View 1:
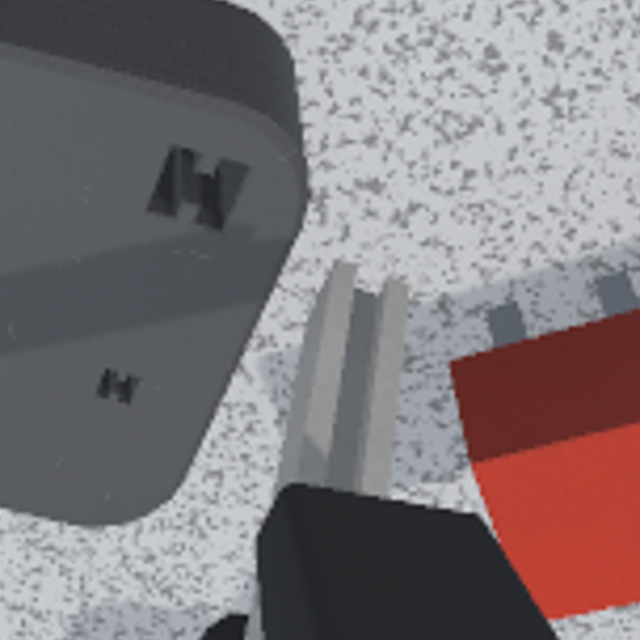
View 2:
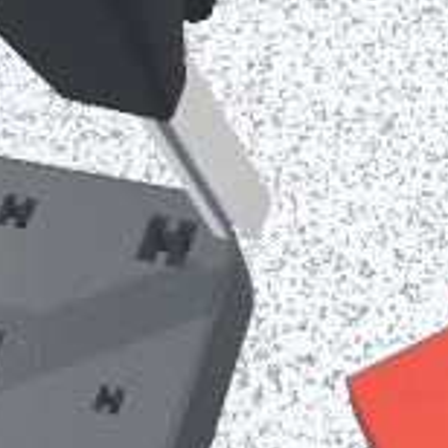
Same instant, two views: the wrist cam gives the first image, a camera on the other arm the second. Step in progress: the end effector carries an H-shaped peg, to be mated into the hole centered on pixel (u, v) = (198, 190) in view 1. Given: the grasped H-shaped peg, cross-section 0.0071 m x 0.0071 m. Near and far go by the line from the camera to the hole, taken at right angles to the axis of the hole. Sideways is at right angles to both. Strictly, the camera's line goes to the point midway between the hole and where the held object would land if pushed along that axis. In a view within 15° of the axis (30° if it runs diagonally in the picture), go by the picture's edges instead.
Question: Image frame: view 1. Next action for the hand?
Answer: Tilt the H-shaped peg's back end 9° right and 8° to the far side, pivoting on its tip. Shift the H-shaped peg 13.8 mm left and 5.8 mm to the near side. Then slide it straight in.
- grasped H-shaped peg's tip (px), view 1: (357, 301)
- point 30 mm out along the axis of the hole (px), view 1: (204, 382)
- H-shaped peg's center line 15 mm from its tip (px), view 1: (344, 388)
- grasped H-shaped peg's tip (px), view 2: (244, 218)
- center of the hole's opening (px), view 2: (167, 240)
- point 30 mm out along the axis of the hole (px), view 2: (125, 151)
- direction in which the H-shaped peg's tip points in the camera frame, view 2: [0.21, 0.66, 0.72]
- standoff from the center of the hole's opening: 13.0 mm
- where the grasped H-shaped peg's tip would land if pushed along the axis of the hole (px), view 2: (256, 254)
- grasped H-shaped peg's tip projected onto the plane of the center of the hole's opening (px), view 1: (345, 223)
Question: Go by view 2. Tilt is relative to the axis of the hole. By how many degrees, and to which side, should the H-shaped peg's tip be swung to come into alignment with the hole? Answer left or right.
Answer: 7 degrees, left
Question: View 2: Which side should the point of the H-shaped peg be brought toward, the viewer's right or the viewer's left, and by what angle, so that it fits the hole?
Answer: The viewer's left, 7°
